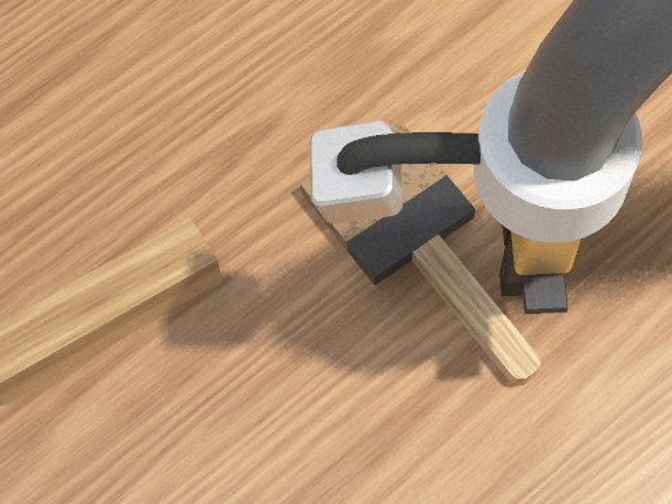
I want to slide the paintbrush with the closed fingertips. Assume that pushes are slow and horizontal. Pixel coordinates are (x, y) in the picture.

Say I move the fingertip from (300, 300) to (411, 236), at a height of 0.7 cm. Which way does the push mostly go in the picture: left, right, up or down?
right

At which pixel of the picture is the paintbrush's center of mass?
(414, 234)

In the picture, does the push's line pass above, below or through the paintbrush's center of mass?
Through it

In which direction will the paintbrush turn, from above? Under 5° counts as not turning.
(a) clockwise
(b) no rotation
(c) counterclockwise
b
